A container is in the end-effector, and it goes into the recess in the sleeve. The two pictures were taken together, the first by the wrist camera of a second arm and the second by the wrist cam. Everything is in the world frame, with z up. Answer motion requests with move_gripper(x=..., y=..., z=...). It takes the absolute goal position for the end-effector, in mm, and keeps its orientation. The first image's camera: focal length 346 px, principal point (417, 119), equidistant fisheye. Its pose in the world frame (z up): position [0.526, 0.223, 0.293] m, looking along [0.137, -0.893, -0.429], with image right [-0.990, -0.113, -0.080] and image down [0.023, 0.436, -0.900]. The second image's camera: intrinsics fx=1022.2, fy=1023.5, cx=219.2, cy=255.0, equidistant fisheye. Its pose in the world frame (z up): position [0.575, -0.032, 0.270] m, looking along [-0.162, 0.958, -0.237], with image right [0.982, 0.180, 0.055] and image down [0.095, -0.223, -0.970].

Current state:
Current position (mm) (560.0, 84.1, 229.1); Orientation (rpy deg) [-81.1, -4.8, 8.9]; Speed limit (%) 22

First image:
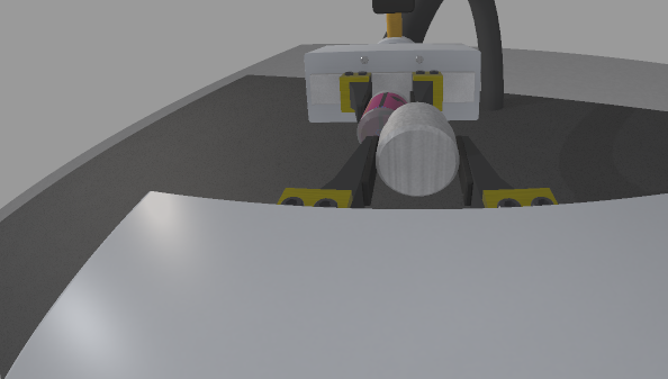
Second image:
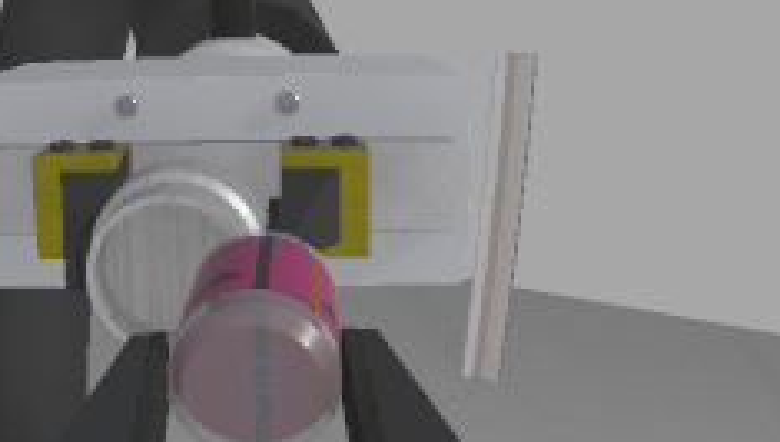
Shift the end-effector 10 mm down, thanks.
move_gripper(x=560.0, y=84.1, z=219.1)
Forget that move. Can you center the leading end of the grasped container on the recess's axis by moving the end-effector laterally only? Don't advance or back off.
move_gripper(x=546.2, y=82.5, z=230.3)
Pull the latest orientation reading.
[-81.1, -4.8, 8.9]
